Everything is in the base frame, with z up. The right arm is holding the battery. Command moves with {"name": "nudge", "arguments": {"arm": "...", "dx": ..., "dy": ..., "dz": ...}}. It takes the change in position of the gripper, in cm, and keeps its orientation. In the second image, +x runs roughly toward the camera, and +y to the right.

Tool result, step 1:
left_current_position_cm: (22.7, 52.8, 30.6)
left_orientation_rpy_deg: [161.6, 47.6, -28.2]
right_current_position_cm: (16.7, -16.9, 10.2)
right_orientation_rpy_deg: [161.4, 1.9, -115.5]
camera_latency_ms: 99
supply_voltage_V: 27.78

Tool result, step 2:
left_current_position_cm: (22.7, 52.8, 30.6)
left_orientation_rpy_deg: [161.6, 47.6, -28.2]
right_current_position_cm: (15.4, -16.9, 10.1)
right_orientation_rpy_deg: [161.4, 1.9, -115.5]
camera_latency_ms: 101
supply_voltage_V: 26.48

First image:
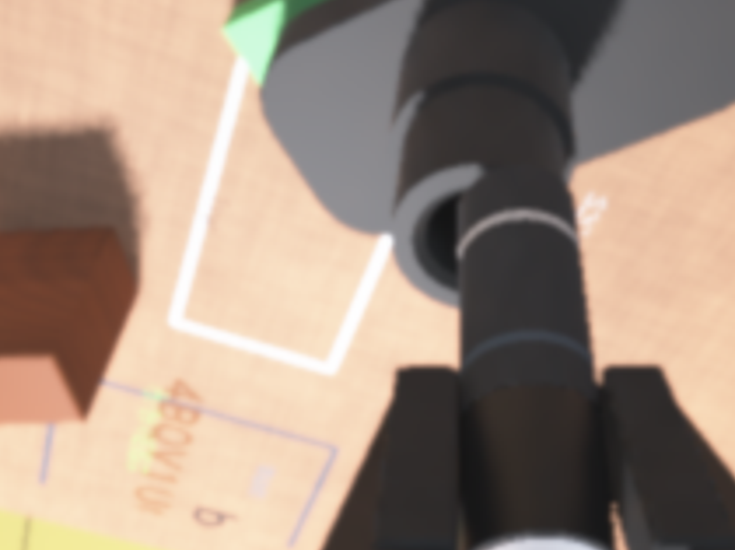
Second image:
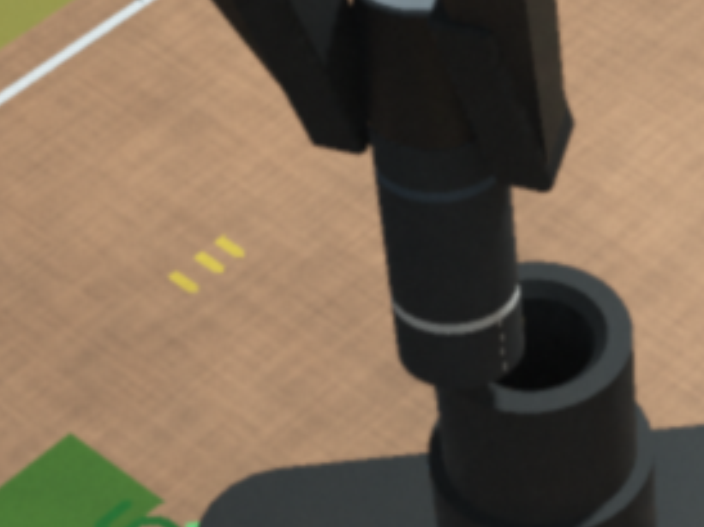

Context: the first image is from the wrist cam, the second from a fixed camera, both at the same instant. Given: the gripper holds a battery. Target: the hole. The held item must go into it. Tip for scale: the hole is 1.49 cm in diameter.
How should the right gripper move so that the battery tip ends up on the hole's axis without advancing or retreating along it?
{"name": "nudge", "arguments": {"arm": "right", "dx": -0.7, "dy": 0.8, "dz": 0.0}}
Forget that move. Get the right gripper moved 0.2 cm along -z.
{"name": "nudge", "arguments": {"arm": "right", "dx": 0.0, "dy": 0.0, "dz": -0.2}}
